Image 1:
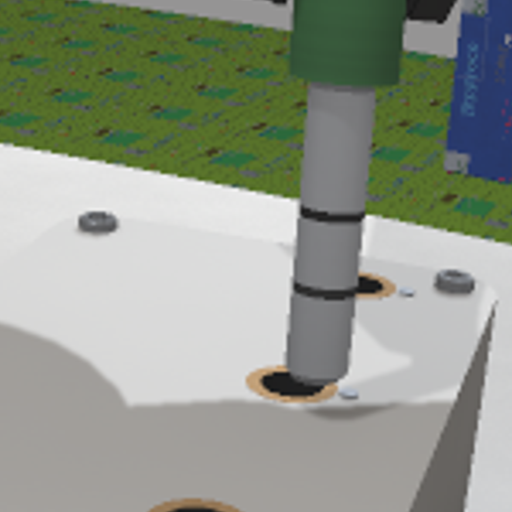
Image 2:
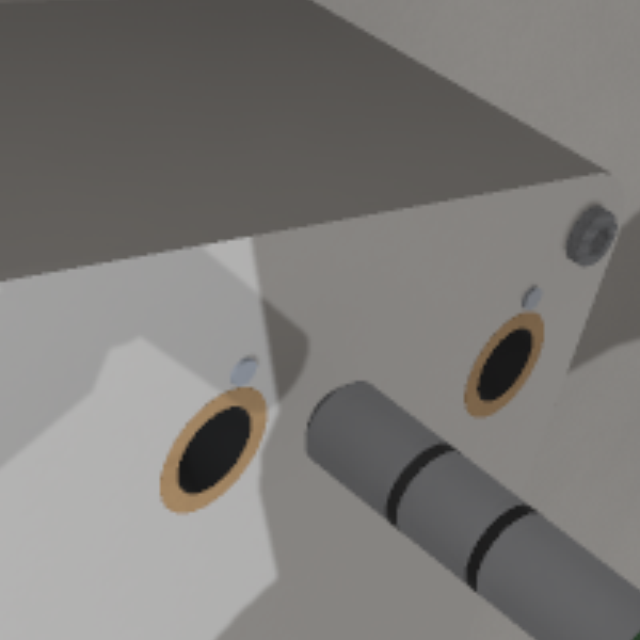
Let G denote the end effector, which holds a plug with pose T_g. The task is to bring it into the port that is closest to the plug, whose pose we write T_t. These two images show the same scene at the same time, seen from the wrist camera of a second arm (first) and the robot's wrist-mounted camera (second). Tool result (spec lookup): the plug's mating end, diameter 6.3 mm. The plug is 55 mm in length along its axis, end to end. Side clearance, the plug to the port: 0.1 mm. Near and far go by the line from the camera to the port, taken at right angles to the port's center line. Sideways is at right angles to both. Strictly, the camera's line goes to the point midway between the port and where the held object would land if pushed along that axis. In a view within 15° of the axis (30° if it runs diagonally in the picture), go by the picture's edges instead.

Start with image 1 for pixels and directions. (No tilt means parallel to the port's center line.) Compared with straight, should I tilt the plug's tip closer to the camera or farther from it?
Farther from the camera.

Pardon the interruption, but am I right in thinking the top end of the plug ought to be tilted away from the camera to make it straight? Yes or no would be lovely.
No

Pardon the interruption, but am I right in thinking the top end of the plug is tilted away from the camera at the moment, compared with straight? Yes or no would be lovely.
Yes

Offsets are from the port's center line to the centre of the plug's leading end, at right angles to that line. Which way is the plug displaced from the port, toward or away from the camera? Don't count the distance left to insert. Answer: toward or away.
toward

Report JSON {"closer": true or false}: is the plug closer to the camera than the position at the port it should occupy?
{"closer": true}

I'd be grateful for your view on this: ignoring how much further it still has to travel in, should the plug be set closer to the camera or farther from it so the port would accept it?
farther

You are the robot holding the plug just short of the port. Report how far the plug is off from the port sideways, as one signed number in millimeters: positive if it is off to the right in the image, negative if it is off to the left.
+2.3 mm

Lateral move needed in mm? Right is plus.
-2.3 mm
